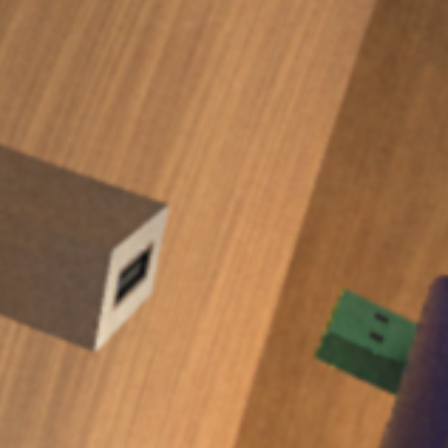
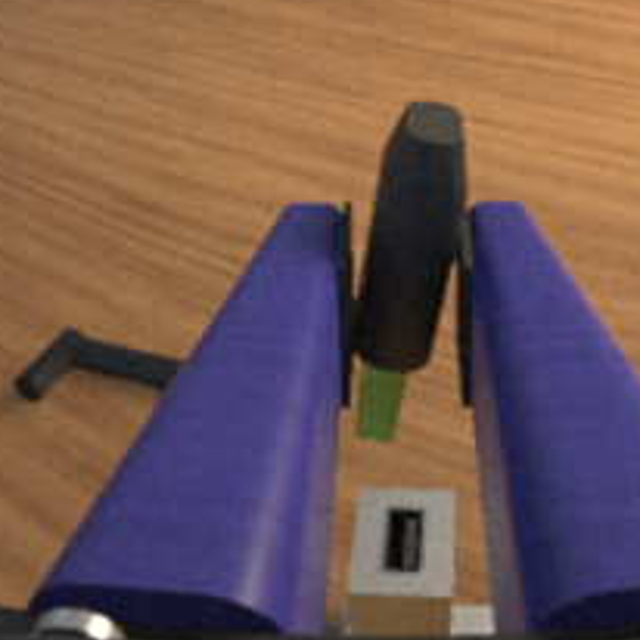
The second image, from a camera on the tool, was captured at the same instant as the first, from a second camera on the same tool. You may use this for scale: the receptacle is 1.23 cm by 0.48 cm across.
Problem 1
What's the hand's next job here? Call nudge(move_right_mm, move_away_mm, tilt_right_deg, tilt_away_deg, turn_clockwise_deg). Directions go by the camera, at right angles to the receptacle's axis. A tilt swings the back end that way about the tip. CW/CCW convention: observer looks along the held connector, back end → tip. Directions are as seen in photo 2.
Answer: nudge(3.2, 1.6, -10, 0, 4)
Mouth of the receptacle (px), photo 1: [133, 274]
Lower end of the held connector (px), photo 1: [328, 321]
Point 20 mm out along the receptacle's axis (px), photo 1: [284, 324]
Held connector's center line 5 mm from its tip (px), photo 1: [366, 339]
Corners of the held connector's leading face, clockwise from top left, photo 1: [343, 286], [327, 328], [312, 358], [329, 314]
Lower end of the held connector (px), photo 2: [374, 410]
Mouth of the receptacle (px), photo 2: [403, 539]
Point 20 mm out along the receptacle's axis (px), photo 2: [401, 433]
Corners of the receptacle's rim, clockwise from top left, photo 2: [389, 508], [423, 509], [419, 572], [382, 570]
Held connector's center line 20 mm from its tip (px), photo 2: [403, 275]
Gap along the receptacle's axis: 25.3 mm
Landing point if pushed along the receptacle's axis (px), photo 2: [380, 548]
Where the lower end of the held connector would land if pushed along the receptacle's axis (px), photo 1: [132, 257]
